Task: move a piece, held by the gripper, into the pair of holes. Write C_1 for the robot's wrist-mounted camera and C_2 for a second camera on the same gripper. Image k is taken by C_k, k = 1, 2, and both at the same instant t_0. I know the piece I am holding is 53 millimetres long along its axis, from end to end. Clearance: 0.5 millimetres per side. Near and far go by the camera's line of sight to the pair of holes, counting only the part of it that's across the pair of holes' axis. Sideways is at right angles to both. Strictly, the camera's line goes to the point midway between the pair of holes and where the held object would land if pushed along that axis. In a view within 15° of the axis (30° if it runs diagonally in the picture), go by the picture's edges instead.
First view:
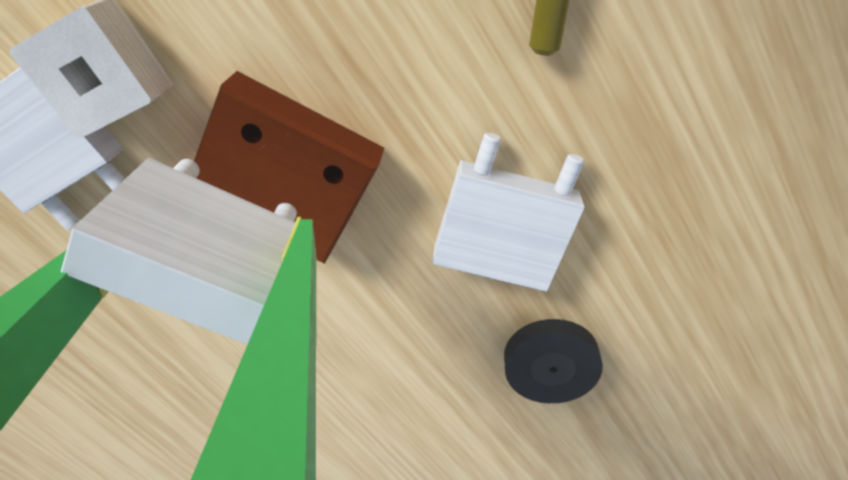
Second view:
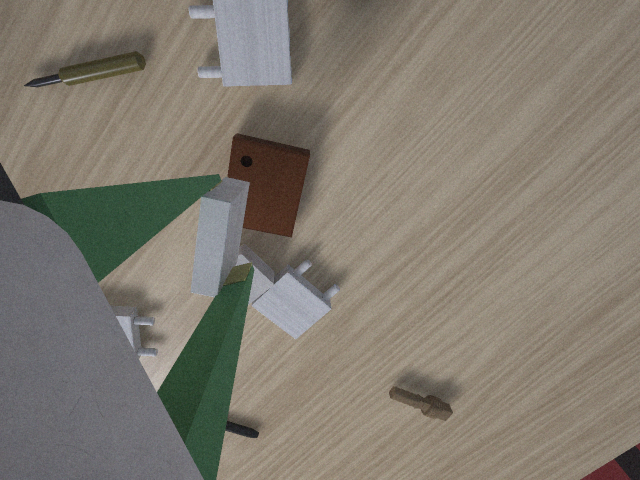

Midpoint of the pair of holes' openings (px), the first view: (292, 154)
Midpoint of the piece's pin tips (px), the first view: (238, 190)
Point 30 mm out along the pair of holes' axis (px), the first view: (266, 196)
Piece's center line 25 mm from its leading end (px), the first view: (212, 231)
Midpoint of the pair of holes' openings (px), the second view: (242, 184)
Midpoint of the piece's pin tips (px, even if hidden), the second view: (237, 213)
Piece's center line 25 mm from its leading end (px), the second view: (226, 228)
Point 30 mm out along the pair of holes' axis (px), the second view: (235, 199)
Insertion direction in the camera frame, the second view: [-0.05, -0.41, 0.91]
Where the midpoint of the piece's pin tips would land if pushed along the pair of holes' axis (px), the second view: (244, 197)
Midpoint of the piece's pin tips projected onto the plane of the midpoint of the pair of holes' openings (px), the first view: (268, 149)
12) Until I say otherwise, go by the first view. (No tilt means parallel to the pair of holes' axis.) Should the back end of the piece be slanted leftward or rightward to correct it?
It should be slanted leftward.
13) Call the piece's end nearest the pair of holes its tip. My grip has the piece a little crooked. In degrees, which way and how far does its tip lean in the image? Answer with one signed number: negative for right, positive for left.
4°
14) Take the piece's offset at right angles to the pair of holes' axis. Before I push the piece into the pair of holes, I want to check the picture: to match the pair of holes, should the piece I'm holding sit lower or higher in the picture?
lower
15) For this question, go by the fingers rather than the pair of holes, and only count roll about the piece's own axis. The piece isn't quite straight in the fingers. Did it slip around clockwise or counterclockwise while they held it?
It slipped around clockwise, 28 degrees.
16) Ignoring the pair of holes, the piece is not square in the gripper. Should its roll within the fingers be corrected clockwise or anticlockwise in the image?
Anticlockwise
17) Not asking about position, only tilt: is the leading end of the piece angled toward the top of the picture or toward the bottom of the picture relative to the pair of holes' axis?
Down
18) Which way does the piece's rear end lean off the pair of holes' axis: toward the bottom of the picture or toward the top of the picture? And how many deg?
3 degrees up
